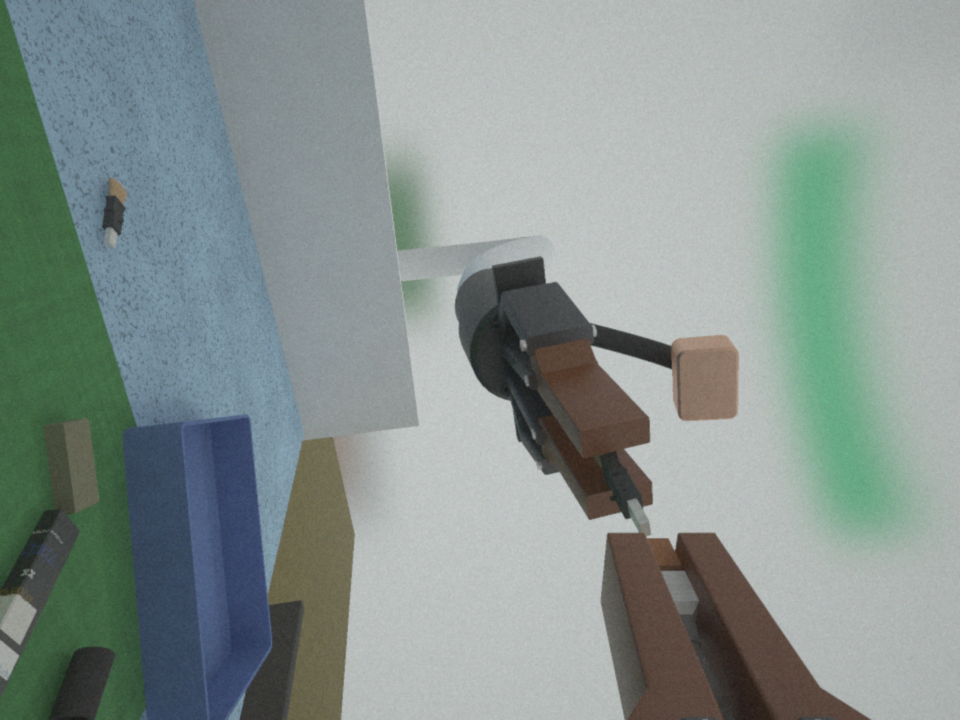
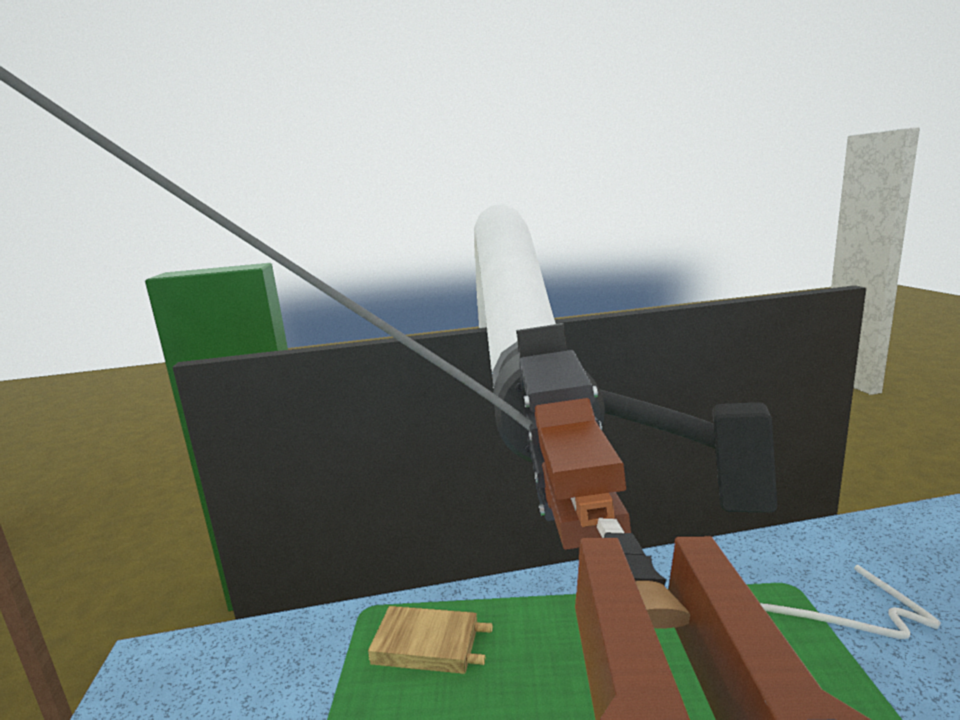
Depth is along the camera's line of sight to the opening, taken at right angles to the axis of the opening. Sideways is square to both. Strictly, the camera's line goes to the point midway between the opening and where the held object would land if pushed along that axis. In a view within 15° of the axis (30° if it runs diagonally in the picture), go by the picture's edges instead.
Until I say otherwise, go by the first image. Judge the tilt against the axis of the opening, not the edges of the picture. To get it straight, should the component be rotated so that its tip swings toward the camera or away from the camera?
Toward the camera

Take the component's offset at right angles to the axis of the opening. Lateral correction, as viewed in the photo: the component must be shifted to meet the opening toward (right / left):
Left

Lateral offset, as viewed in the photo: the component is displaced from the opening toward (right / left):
Right

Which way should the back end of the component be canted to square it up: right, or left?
It should be canted right.

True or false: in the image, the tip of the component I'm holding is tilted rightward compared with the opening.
True

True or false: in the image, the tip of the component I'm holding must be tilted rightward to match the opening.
False
